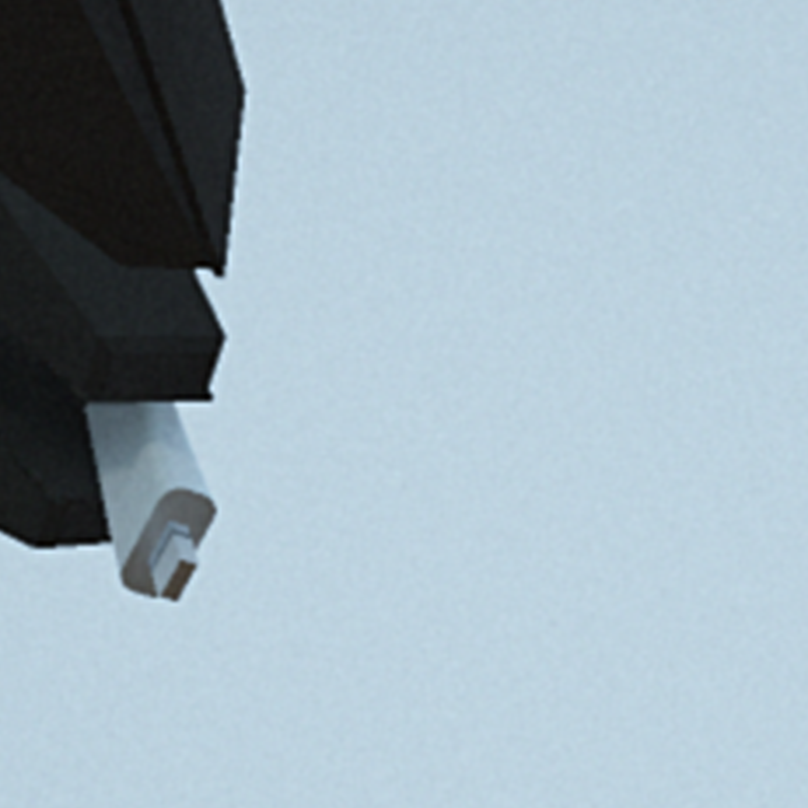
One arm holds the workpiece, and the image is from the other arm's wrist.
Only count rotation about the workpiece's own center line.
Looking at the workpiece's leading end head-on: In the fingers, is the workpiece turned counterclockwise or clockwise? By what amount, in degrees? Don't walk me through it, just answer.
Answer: clockwise, 10°
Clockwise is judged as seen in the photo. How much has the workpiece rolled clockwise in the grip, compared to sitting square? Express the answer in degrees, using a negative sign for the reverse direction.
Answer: 10
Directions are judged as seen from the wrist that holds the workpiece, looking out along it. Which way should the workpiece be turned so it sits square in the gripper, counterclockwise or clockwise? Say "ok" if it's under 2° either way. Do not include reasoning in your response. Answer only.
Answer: clockwise
